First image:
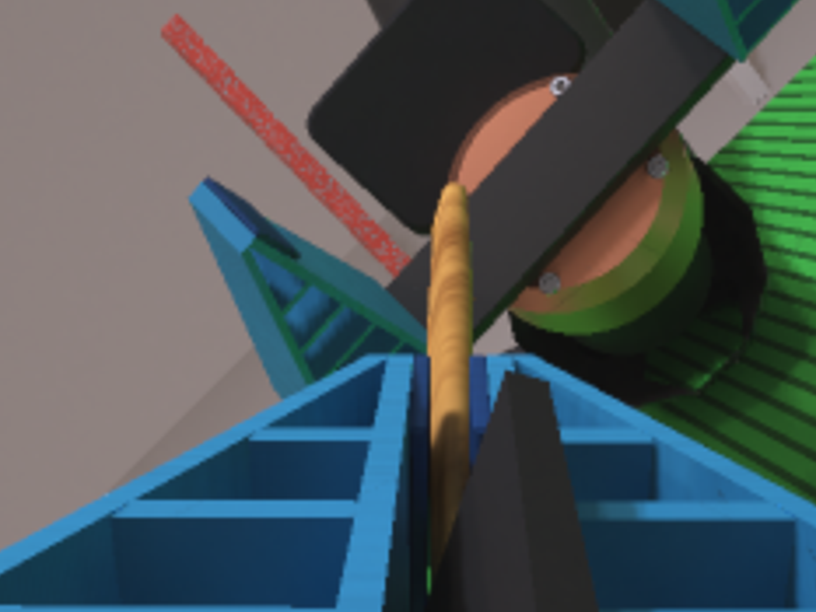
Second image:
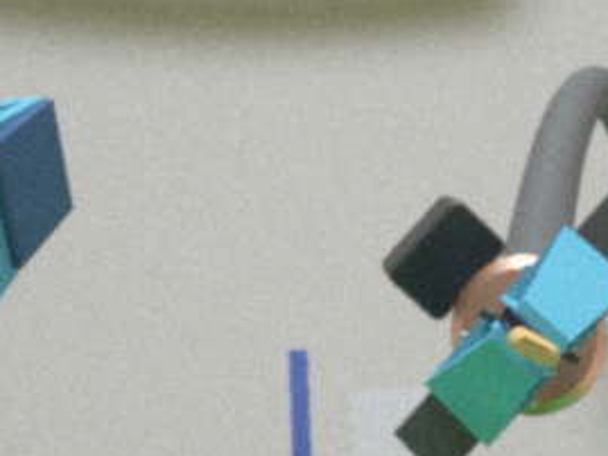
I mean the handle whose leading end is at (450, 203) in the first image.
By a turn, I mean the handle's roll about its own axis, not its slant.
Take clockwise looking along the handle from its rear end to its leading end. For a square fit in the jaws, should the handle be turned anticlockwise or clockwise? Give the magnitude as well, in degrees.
Anticlockwise, 17 degrees
